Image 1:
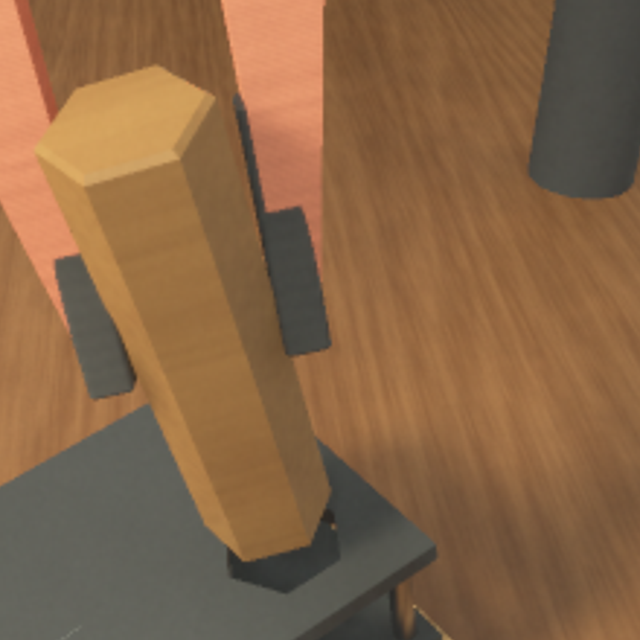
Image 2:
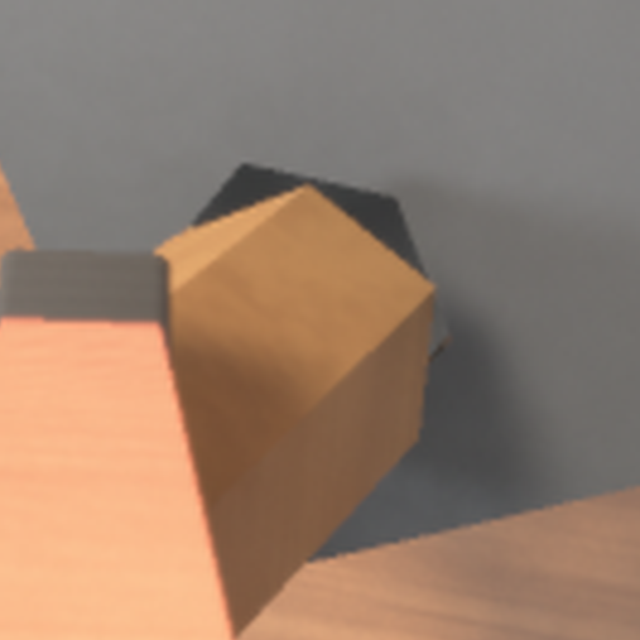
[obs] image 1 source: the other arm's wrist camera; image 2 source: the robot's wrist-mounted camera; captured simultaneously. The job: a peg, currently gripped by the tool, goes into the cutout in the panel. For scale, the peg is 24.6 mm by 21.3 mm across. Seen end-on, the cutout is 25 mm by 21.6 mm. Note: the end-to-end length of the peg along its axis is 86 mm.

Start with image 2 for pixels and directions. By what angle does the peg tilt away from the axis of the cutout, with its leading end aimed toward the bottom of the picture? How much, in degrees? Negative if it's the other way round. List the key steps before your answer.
Leading end at (299, 333)
20 mm back along its center line: (205, 418)
If it were straight, that would be at (223, 441)
The difference has a component of 19.5 px toward the top of the picture
At about 12.45 px/mm, that's 19.5 / 12.45 = 1.6 mm
Its tail end leans asin(1.6 / 20) = 5° that way, so its leading end points toward the bottom of the picture
So: 5
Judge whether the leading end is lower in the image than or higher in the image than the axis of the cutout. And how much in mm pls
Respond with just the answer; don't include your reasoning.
Higher, 1.0 mm
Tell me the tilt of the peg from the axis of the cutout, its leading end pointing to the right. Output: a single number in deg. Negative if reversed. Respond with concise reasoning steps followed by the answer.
Leading end at (299, 333)
20 mm back along its center line: (205, 418)
If it were straight, that would be at (223, 441)
The difference has a component of 19.2 px to the left
At about 13.48 px/mm, that's 19.2 / 13.48 = 1.4 mm
Its tail end leans asin(1.4 / 20) = 4° that way, so its leading end points to the right
So: 4
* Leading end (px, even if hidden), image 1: (269, 511)
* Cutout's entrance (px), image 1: (281, 543)
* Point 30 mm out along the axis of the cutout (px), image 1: (256, 433)
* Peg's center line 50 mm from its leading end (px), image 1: (198, 322)
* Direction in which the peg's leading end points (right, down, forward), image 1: [0.20, 0.57, 0.79]
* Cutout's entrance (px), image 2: (300, 304)
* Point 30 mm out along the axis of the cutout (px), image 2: (185, 463)
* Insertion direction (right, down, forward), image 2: [0.36, -0.44, 0.82]
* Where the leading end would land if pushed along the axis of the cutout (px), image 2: (325, 296)
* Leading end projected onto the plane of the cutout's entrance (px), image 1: (275, 536)
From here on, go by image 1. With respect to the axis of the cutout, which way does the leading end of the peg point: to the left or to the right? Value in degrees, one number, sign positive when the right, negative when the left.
4
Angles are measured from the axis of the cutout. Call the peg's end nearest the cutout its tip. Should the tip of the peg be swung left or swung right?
It should be swung left.
